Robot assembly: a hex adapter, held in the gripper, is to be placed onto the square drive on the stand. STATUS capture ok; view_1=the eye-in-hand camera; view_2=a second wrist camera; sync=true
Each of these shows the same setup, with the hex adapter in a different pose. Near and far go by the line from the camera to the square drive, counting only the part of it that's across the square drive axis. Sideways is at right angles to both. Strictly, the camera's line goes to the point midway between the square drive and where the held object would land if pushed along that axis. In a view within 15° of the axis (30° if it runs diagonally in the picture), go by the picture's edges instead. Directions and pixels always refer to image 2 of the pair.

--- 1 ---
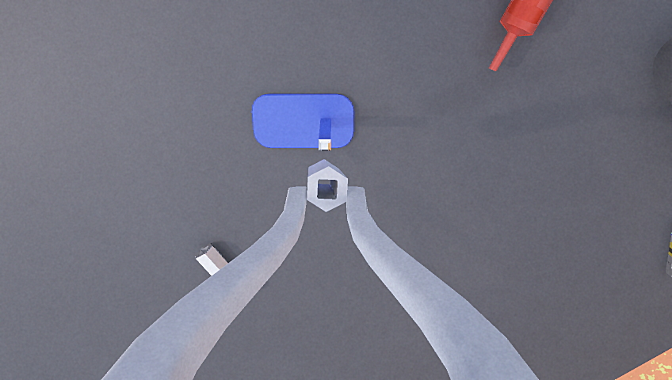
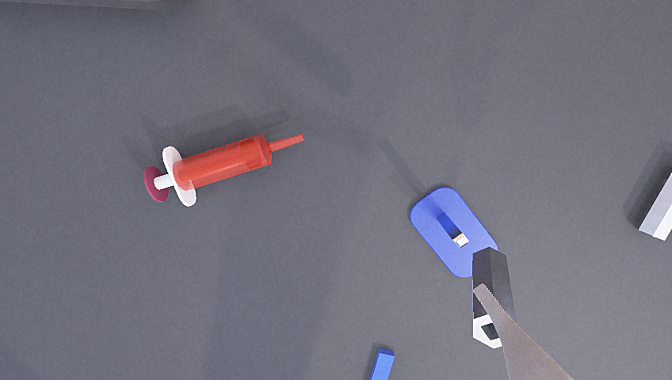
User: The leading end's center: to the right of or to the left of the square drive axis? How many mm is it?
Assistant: Right, 3.1 mm

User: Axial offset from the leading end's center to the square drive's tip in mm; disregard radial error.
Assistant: 29.0 mm

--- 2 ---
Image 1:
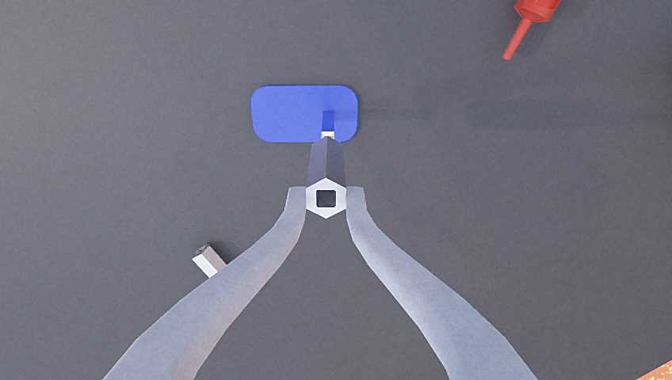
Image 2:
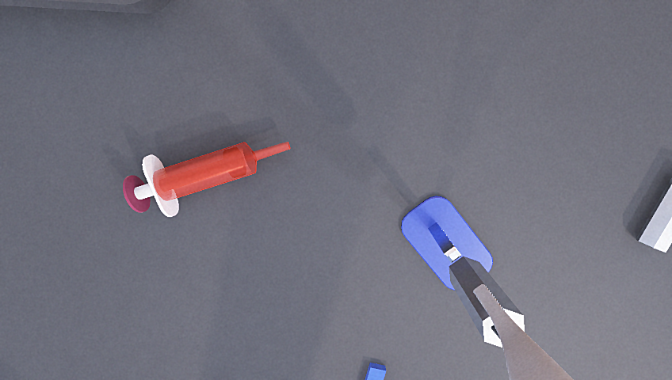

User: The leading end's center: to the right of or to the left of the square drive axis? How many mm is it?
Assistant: 0.0 mm

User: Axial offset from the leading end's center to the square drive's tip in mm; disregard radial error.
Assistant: 17.6 mm

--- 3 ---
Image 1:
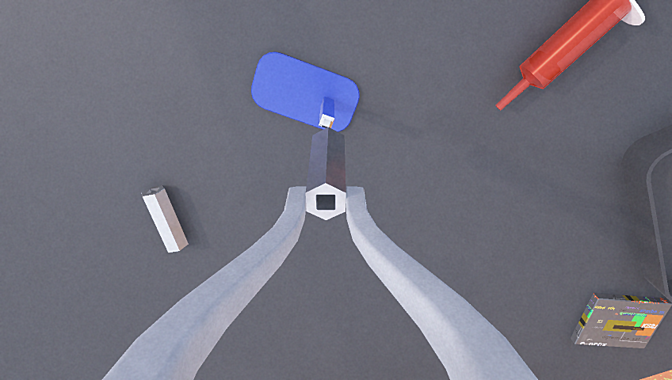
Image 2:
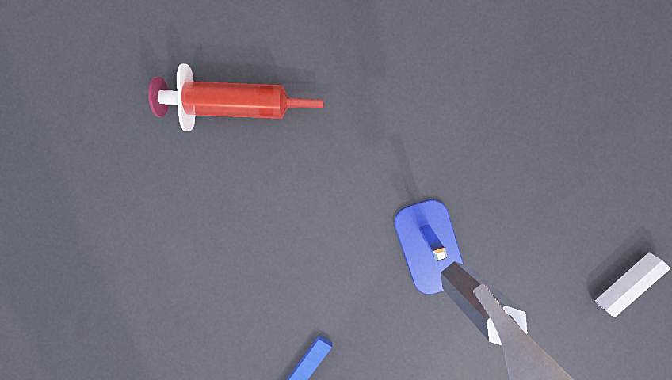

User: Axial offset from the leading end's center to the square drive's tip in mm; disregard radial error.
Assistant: 27.1 mm
